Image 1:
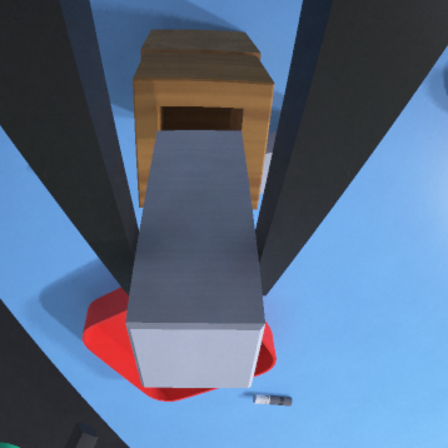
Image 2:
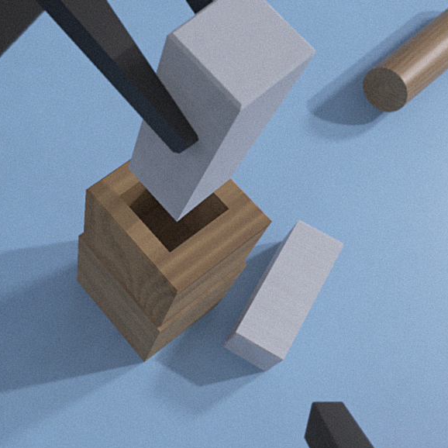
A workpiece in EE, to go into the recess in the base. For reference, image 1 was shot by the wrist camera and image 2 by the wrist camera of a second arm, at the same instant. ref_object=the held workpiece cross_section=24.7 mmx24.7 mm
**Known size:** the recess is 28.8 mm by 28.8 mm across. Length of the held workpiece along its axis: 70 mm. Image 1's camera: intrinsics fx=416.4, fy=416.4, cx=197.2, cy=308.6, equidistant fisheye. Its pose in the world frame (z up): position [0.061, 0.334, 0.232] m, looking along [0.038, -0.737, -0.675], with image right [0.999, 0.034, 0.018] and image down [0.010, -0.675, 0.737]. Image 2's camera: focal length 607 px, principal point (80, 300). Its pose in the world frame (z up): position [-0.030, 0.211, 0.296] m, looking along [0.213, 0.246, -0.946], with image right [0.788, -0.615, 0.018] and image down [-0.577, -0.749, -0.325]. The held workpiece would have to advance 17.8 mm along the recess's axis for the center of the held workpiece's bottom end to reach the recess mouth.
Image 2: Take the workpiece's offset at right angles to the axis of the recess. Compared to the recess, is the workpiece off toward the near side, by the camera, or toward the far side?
Toward the far side, 0.6 mm.
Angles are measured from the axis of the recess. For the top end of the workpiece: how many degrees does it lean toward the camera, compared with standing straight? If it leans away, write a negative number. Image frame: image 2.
+4°
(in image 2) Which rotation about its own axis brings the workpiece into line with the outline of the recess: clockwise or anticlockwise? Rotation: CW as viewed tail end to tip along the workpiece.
clockwise
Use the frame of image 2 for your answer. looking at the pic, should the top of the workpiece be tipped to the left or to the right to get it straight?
left
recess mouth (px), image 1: (199, 144)
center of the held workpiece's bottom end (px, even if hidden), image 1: (199, 163)
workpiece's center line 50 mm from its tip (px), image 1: (197, 284)
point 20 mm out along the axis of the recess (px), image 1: (200, 171)
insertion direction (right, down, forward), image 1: [-0.02, -0.74, 0.68]
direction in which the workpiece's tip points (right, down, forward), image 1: [0.01, -0.80, 0.60]
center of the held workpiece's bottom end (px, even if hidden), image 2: (178, 174)
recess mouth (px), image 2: (174, 202)
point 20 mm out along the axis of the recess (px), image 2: (183, 173)
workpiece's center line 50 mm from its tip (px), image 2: (219, 91)
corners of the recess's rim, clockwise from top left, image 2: (119, 195), (177, 154), (229, 208), (169, 252)
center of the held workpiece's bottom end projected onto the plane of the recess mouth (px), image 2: (170, 199)
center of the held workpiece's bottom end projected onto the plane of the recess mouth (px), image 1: (198, 140)
